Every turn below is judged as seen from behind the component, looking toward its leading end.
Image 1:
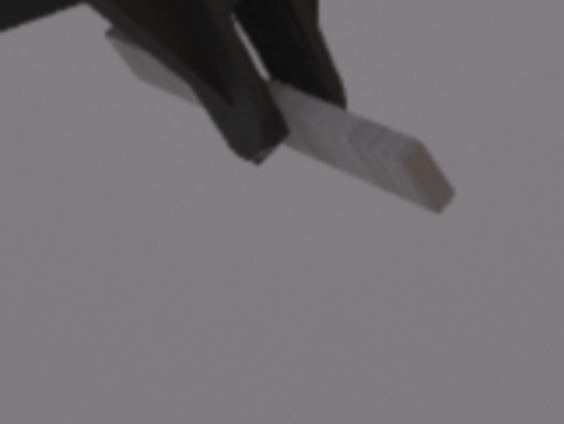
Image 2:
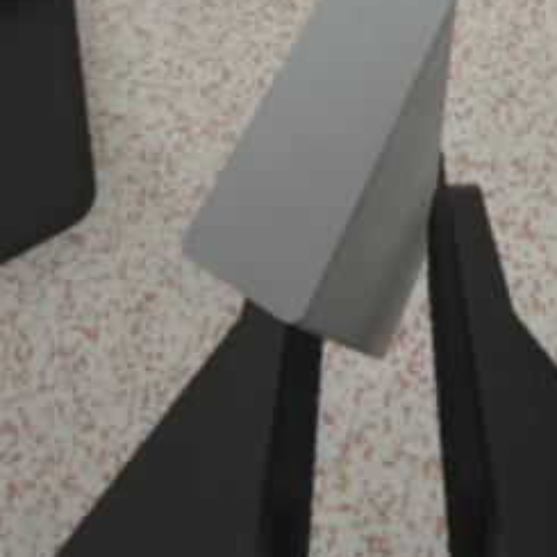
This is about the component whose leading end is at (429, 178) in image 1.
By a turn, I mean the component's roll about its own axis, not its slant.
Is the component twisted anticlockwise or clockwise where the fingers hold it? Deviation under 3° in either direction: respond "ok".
Clockwise
